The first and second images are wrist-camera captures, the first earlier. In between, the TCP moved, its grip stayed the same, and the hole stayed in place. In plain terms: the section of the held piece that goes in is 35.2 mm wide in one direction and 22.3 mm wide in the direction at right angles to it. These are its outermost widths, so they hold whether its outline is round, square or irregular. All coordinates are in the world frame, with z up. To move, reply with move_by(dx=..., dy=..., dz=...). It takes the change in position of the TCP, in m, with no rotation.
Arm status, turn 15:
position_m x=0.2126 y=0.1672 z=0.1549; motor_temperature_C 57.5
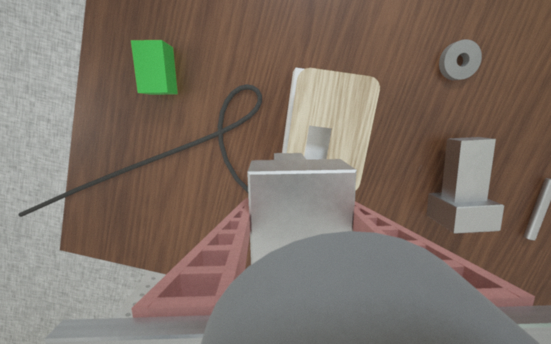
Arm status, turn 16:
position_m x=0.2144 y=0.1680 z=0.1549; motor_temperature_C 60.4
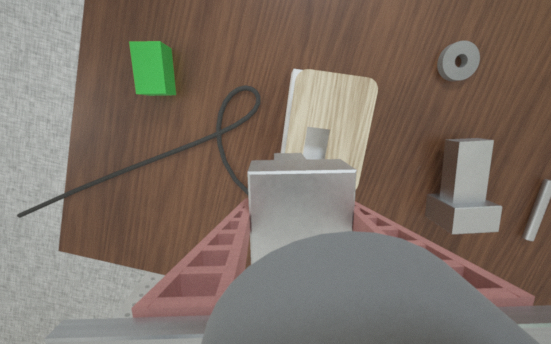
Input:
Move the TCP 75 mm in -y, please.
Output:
move_by(dx=0.0000, dy=-0.0750, dz=0.0000)
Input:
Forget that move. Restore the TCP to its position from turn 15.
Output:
move_by(dx=-0.0018, dy=-0.0008, dz=0.0000)
